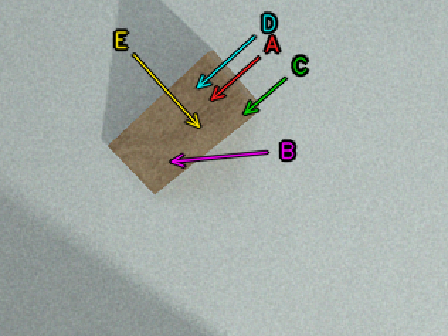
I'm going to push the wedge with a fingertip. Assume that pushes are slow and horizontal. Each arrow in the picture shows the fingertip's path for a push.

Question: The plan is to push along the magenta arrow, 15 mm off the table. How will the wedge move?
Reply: It slides, and turns clockwise by about 15° (seen from above).
